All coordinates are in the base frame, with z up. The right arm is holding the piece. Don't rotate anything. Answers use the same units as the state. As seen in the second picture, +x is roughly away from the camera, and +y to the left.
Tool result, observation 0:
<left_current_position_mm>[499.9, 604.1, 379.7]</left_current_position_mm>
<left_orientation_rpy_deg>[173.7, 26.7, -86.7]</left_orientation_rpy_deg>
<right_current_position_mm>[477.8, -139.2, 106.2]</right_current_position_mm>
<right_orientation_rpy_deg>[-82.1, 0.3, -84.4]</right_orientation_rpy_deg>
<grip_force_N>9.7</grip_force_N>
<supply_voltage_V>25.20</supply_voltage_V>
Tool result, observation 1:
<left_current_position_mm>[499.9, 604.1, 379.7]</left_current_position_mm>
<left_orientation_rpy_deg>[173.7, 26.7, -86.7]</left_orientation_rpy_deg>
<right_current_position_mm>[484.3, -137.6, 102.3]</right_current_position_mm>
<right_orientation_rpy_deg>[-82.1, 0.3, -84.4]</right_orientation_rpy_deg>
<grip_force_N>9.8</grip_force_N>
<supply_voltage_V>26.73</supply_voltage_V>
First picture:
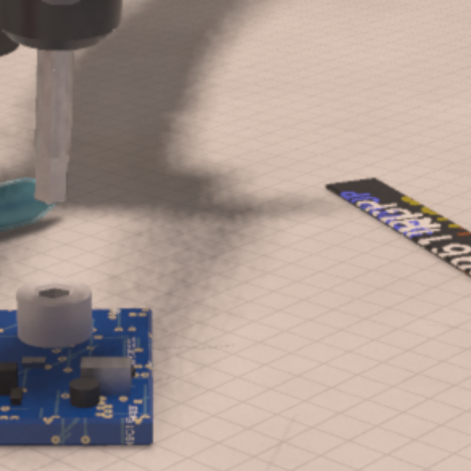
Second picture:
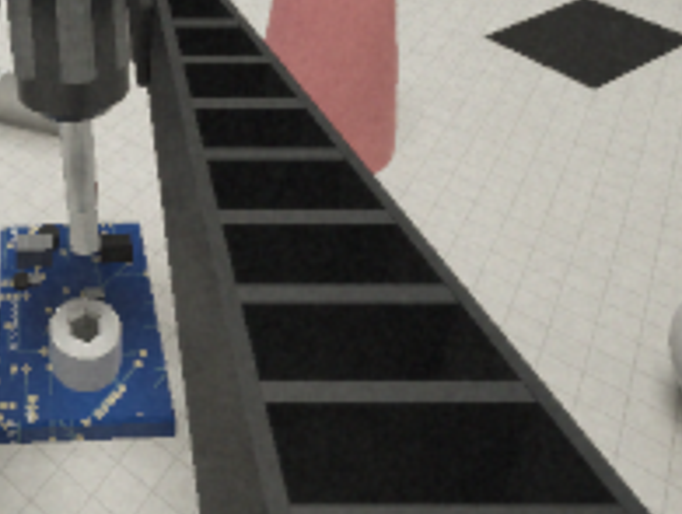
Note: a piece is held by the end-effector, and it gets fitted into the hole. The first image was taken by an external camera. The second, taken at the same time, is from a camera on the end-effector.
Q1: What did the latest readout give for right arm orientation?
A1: [-82.1, 0.3, -84.4]
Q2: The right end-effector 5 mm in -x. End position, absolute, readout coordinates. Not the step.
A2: [479.3, -137.6, 102.3]
